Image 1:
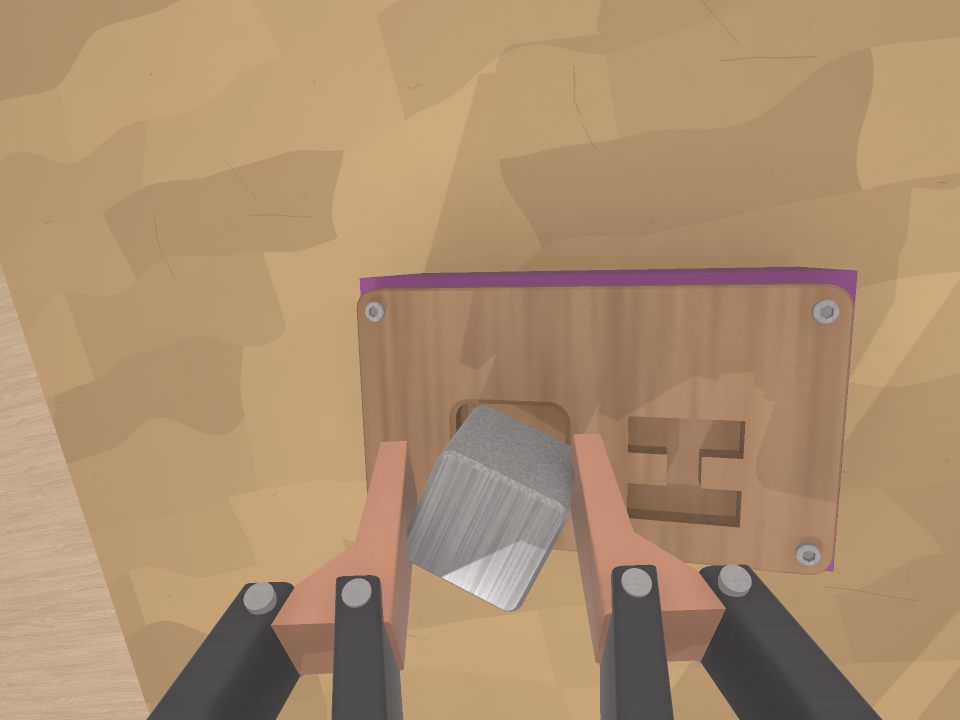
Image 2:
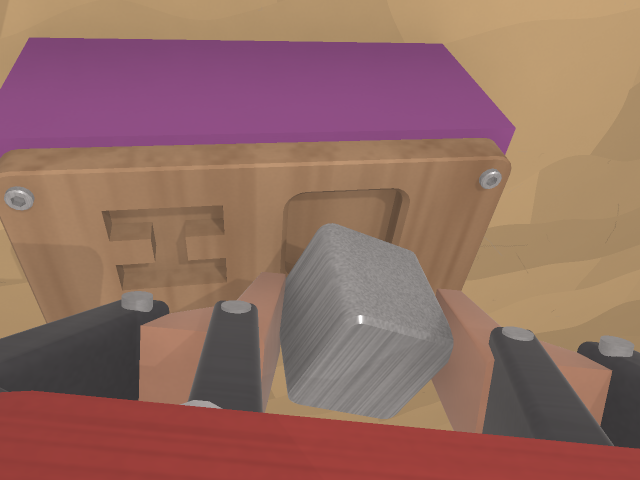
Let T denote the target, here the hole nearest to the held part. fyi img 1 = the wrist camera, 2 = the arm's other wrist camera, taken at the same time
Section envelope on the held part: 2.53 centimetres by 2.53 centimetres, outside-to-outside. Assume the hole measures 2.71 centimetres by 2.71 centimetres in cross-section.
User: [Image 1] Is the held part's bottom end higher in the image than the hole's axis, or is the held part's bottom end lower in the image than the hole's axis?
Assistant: Higher

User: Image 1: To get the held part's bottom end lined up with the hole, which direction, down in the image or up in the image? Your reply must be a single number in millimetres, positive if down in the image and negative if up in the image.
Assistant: 1.2

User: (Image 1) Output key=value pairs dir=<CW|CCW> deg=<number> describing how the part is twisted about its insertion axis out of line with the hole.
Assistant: dir=CW deg=25

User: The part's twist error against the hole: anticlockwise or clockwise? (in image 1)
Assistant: The twist error is clockwise.

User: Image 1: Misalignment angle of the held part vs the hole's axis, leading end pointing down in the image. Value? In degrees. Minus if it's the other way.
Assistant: -5

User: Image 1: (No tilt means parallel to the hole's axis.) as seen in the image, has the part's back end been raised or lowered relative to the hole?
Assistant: it's been lowered.

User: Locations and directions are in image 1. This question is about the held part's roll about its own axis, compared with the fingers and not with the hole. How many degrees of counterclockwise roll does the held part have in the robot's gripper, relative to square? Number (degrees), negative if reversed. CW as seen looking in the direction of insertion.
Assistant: -25

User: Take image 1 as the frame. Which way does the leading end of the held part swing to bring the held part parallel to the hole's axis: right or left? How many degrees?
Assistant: Right, 1 degree

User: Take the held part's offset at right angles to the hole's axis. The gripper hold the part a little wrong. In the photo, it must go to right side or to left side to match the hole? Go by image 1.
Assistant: Left side
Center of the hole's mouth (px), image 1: (508, 460)
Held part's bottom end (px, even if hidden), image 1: (507, 471)
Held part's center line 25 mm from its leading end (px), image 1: (482, 528)
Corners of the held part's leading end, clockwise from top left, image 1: (480, 404), (577, 452), (533, 536), (442, 490)
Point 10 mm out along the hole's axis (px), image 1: (499, 474)
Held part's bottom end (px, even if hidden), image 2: (344, 275)
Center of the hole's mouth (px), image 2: (342, 239)
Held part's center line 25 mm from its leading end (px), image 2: (371, 365)
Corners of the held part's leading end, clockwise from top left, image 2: (325, 221), (413, 253), (359, 321), (275, 298)
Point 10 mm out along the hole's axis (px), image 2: (352, 269)
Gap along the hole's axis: 10.9 mm
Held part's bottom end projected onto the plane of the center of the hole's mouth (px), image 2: (334, 243)
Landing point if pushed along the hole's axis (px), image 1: (516, 456)
